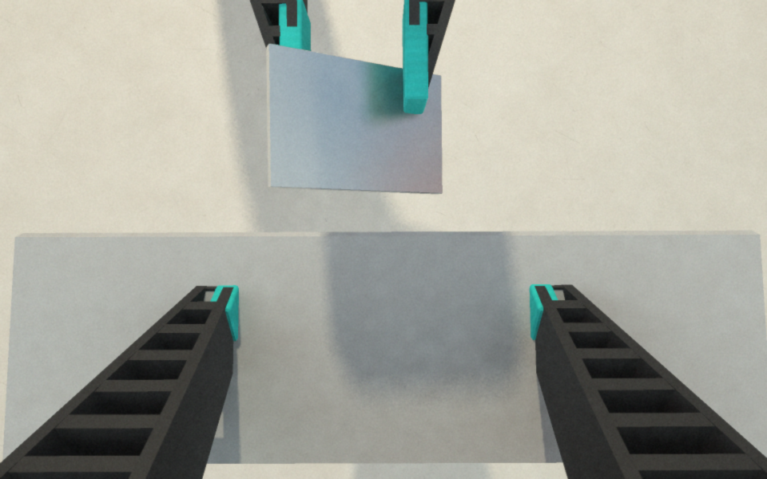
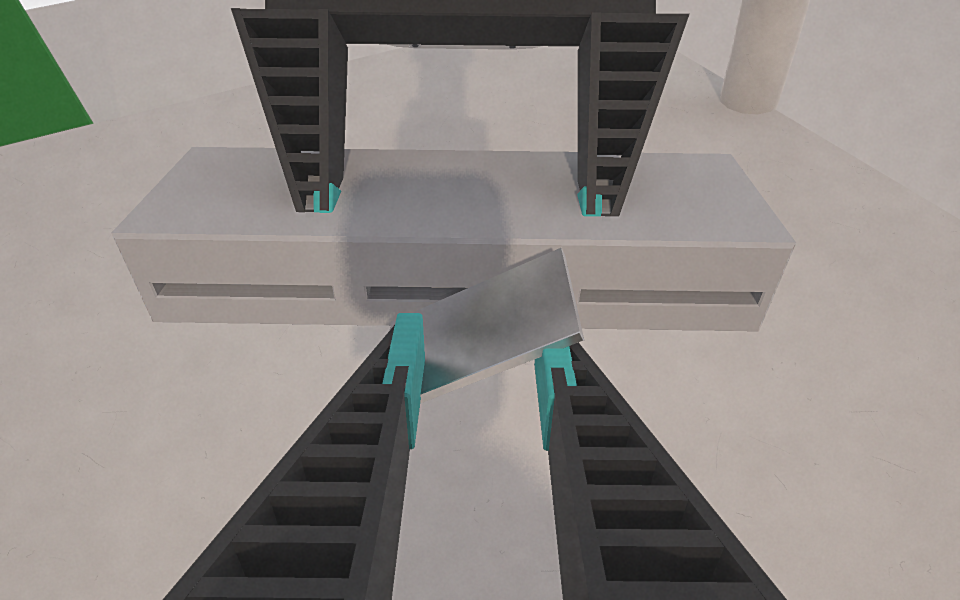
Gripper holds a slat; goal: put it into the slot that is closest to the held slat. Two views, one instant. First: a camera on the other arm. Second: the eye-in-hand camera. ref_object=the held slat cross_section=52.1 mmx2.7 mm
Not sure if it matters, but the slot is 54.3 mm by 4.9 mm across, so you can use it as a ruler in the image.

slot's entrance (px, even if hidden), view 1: (383, 237)
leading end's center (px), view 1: (362, 191)
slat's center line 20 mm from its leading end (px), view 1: (362, 119)
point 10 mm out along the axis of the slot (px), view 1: (383, 204)
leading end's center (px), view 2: (474, 289)
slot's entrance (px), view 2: (456, 295)
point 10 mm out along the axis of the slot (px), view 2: (454, 316)
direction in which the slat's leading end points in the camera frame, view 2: [0.01, -0.57, 0.82]
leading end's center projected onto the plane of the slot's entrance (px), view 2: (475, 263)
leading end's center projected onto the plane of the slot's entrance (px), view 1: (362, 234)

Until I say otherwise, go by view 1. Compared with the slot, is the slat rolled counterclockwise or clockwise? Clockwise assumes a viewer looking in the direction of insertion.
counterclockwise

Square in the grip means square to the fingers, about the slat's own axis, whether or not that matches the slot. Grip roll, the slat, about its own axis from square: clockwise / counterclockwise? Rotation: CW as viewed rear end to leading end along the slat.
counterclockwise

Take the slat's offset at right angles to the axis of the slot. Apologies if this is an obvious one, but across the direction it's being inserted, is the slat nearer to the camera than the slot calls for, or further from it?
nearer

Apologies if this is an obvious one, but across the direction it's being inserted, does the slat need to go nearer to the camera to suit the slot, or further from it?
further

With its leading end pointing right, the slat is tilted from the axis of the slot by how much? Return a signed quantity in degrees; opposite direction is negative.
1

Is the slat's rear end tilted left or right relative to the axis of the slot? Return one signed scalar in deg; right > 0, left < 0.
-1

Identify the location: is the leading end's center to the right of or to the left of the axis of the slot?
left

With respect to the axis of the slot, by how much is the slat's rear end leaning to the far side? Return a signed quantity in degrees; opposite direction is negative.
-5

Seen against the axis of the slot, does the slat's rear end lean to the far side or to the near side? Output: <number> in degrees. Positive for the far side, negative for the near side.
-5

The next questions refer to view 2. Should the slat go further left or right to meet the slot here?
left

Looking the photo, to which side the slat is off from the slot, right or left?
Right
